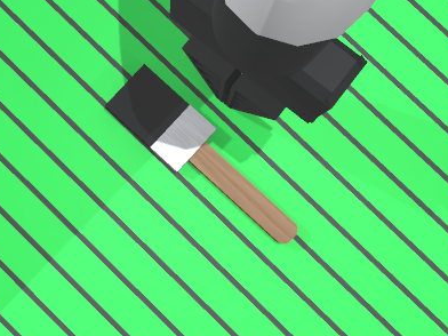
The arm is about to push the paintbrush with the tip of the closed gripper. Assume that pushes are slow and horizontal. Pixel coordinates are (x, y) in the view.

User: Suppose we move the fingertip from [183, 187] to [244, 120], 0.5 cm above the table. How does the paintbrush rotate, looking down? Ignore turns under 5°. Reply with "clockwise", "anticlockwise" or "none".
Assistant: anticlockwise
